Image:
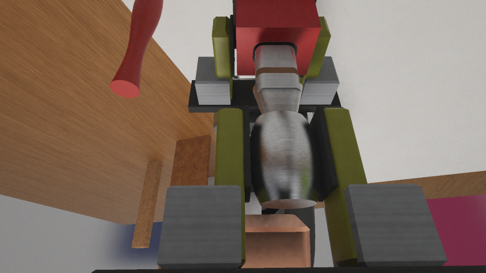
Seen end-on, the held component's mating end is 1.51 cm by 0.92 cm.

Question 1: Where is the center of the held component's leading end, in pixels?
(274, 53)

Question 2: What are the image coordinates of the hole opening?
(274, 53)

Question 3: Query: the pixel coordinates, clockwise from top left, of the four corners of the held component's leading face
(256, 45), (294, 45), (290, 62), (255, 62)

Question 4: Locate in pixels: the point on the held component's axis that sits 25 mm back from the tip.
(279, 106)

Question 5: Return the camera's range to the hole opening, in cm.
11.2 cm

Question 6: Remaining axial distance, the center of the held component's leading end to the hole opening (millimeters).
4.3 mm

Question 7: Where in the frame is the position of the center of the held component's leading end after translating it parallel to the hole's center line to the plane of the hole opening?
(273, 46)

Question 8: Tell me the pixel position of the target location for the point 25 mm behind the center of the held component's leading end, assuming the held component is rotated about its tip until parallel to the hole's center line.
(279, 106)

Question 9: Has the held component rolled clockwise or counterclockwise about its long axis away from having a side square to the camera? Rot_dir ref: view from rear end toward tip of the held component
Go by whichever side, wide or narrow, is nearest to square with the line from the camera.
Clockwise

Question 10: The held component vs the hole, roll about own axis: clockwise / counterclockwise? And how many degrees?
0°

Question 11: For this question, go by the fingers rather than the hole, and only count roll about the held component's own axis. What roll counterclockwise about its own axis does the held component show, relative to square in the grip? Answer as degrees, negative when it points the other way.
0

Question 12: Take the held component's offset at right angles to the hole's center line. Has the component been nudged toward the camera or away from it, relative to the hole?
Toward it

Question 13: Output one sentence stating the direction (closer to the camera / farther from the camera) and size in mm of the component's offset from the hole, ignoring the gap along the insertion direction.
The component is 4.1 mm closer to the camera.

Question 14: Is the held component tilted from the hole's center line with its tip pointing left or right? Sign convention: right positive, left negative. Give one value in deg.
0
